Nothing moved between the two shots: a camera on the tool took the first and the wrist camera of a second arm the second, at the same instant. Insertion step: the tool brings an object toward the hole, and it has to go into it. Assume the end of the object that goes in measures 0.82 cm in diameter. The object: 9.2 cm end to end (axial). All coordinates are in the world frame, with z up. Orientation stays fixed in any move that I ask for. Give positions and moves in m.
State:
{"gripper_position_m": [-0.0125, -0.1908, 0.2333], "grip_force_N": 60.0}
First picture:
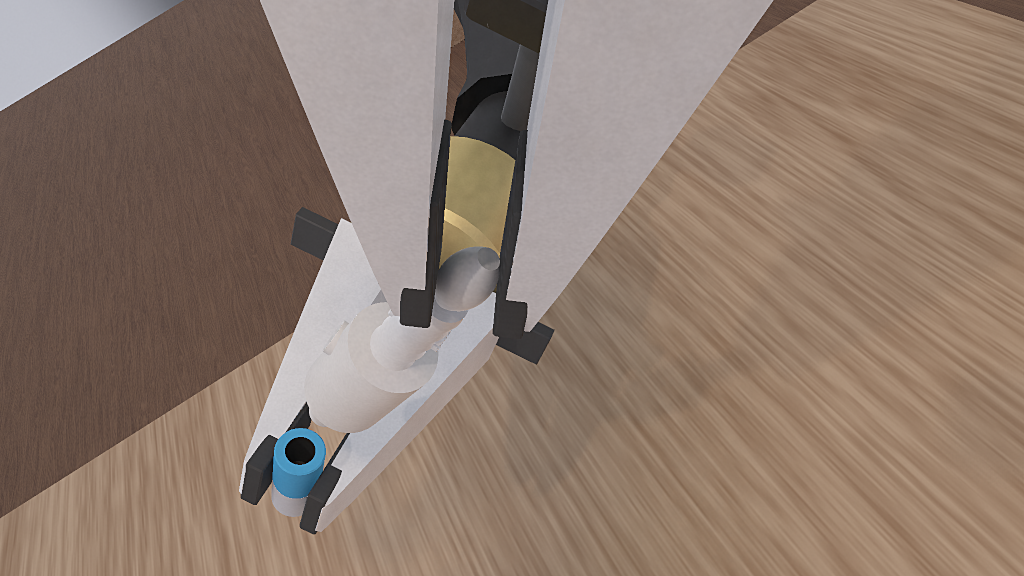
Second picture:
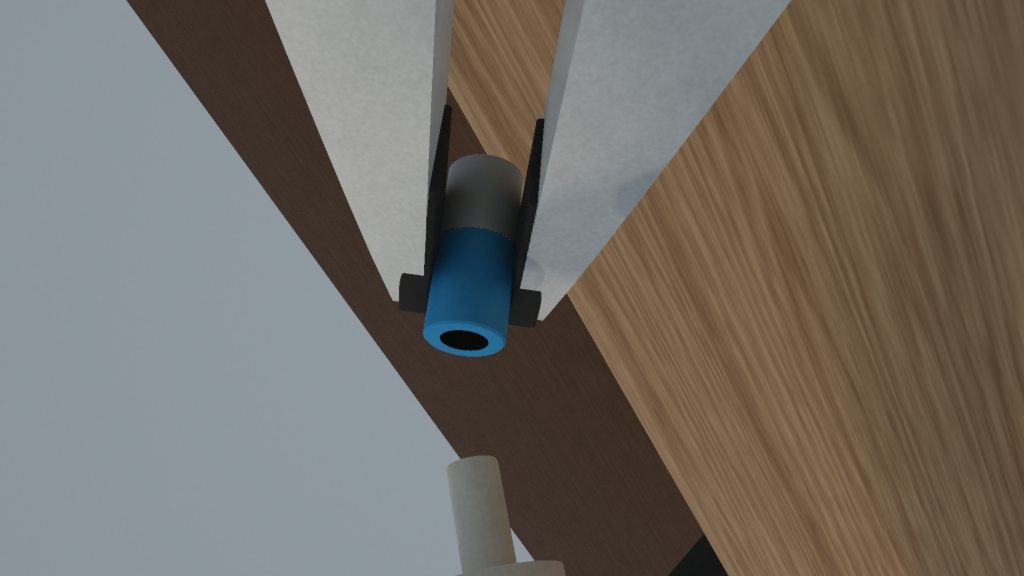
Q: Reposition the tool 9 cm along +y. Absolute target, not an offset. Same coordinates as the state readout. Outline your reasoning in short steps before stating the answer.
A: Now at [-0.0125, -0.1908, 0.2333]
Move by [0.0000, 0.0900, 0.0000]
x: -0.0125 + 0.0000 = -0.0125
y: -0.1908 + 0.0900 = -0.1008
z: 0.2333 + 0.0000 = 0.2333
Answer: [-0.0125, -0.1008, 0.2333]
